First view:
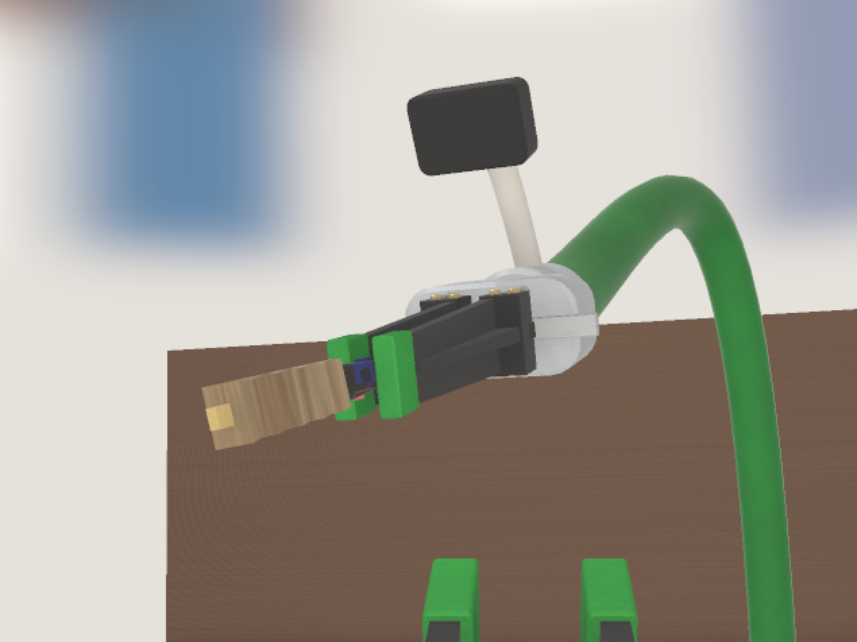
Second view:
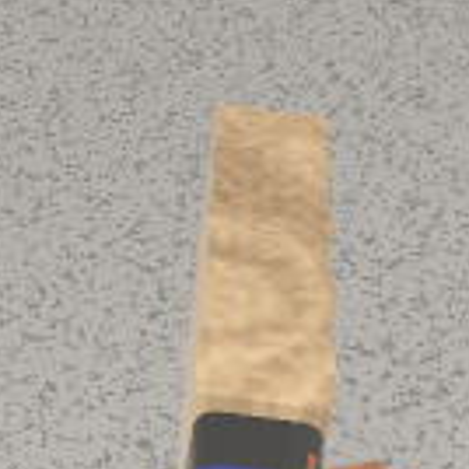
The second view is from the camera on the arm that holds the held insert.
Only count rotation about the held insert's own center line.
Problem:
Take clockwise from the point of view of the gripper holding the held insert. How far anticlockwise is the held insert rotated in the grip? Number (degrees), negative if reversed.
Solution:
-8
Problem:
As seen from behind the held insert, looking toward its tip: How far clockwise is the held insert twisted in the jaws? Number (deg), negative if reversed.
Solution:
+8
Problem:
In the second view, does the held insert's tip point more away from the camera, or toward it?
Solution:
away
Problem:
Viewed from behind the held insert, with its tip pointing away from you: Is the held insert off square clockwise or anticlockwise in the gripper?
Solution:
clockwise
